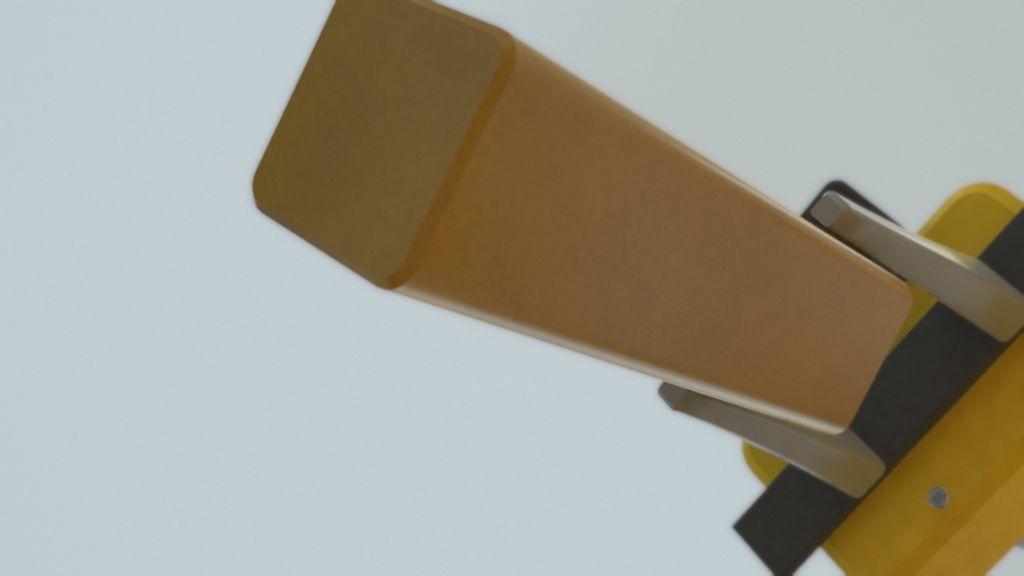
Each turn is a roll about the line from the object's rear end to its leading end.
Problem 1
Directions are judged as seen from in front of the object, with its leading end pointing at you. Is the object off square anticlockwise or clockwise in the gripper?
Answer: anticlockwise
